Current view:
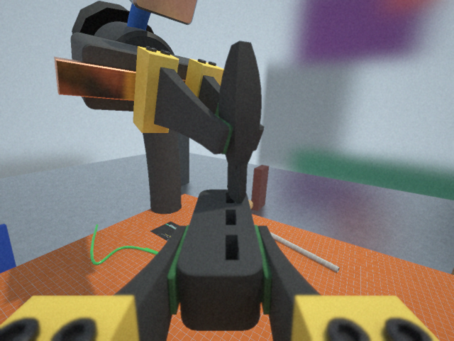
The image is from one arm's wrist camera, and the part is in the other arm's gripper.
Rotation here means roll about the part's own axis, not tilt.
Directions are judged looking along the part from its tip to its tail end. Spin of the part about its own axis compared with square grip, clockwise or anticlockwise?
Anticlockwise

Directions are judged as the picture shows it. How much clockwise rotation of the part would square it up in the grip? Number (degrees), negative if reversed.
-15

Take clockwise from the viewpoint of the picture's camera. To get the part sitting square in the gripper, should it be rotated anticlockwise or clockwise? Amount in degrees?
Anticlockwise, 15 degrees
